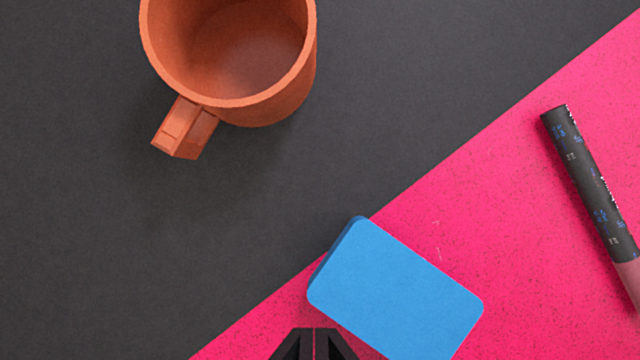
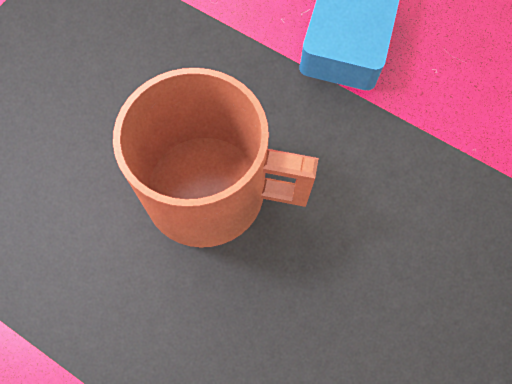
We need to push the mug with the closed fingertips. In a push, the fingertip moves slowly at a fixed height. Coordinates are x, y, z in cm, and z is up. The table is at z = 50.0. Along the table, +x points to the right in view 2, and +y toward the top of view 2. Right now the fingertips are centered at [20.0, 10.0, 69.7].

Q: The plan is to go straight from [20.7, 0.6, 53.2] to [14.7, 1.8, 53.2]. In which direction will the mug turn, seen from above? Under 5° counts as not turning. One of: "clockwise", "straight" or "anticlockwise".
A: straight
